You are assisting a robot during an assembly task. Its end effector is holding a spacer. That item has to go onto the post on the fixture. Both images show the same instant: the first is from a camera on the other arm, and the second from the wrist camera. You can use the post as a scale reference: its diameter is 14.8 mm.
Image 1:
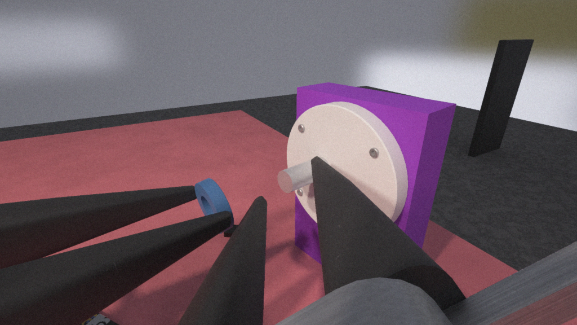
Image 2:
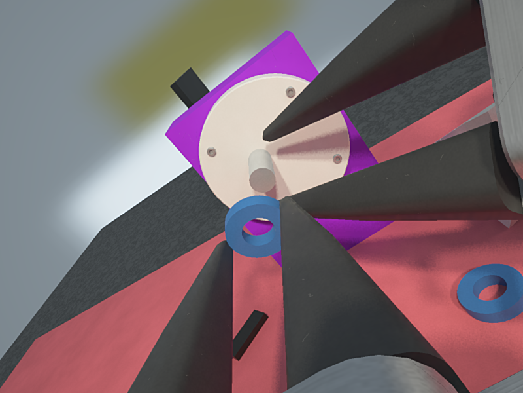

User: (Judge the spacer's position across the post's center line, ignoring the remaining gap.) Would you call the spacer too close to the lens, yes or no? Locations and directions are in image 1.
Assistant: No

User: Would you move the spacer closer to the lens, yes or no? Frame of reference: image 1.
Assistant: Yes

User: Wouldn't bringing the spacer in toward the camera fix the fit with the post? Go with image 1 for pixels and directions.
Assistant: Yes

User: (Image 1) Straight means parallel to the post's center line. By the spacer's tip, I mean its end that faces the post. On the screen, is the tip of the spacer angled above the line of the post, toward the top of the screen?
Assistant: Yes

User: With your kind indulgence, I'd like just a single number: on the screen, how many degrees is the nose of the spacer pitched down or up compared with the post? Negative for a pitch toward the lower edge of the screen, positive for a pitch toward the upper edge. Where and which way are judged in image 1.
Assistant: +5°

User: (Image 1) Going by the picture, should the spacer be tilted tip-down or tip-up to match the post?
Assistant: tip-down

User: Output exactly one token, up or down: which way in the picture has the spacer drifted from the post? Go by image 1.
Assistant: up

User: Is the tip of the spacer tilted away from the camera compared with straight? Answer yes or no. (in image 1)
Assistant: no
